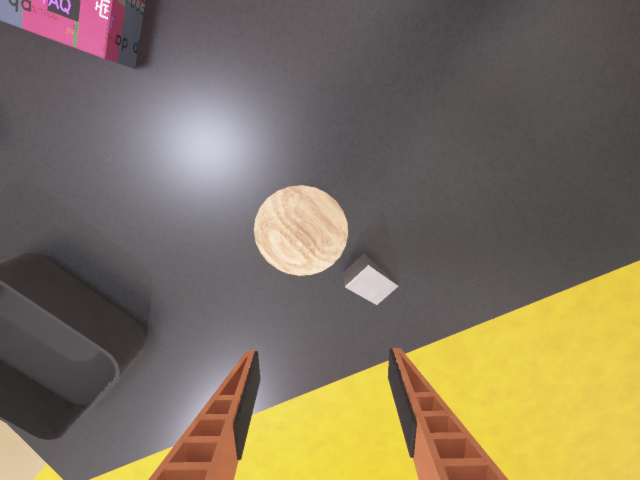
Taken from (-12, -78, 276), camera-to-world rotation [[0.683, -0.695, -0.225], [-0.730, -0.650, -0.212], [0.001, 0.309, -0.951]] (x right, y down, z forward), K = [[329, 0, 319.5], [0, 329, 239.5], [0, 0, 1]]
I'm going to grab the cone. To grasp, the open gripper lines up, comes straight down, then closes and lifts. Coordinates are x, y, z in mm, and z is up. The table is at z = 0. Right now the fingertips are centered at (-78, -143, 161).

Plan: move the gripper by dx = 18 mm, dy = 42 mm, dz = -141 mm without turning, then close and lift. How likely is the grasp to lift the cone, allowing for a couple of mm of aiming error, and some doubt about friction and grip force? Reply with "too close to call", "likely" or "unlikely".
unlikely

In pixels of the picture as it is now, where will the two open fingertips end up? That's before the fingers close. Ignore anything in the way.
(264, 200) and (333, 199)

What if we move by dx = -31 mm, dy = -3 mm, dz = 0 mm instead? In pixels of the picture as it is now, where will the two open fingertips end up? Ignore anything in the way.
(220, 412) and (342, 410)

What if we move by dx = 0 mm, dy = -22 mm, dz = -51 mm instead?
(303, 327) and (396, 325)
